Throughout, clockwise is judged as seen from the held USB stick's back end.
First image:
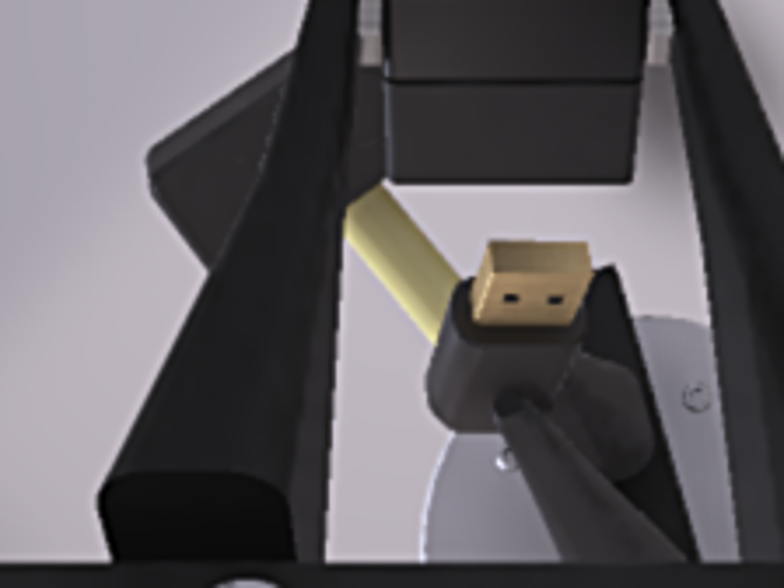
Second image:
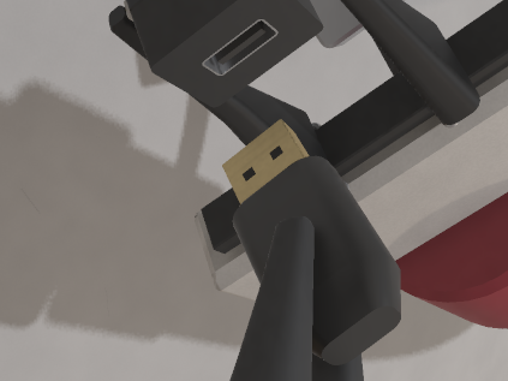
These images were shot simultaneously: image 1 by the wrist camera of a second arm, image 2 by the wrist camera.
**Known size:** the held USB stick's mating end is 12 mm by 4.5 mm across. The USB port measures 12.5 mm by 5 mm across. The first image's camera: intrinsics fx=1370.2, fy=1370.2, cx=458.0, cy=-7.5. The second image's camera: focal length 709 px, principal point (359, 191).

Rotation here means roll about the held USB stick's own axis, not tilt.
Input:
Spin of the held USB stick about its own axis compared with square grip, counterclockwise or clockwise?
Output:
counterclockwise

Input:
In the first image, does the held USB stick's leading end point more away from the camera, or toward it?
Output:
toward

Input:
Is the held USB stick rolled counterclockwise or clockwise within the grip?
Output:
counterclockwise
